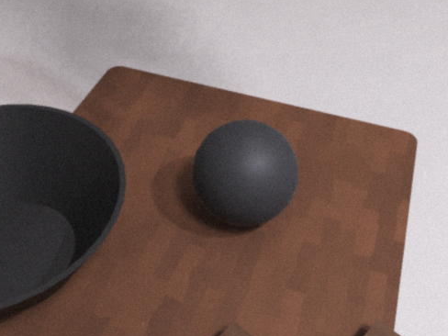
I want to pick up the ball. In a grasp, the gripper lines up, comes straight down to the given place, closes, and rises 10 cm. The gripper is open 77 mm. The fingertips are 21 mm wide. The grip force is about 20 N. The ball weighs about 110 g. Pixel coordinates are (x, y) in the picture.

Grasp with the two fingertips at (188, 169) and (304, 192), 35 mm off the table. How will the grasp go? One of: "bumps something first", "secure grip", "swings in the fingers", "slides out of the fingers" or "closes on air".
secure grip
